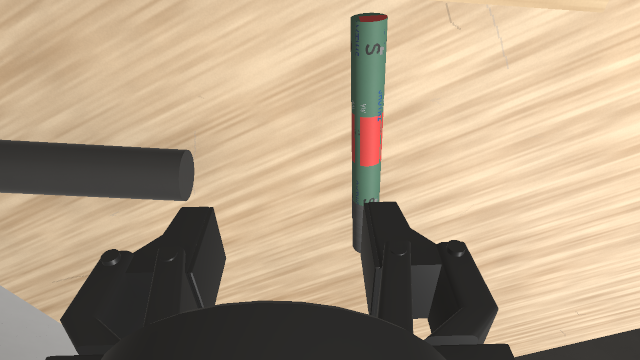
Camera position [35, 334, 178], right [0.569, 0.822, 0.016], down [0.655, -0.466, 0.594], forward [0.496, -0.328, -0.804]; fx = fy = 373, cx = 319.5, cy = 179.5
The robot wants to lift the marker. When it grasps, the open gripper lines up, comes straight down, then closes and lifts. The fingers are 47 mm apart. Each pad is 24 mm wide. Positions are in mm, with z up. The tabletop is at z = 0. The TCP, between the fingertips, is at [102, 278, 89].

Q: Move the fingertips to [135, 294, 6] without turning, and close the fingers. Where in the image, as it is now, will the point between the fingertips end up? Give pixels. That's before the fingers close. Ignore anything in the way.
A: [358, 146]

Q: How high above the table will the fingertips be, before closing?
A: 6 mm

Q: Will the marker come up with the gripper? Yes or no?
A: Yes

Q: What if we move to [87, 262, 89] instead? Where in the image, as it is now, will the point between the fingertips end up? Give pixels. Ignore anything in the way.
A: [225, 225]

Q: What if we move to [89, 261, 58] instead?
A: [240, 175]

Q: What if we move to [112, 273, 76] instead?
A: [299, 228]

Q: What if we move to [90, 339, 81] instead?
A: [441, 93]

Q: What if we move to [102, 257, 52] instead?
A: [256, 191]

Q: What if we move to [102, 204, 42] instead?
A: [177, 227]

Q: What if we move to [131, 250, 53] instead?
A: [286, 239]

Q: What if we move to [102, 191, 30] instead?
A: [167, 222]
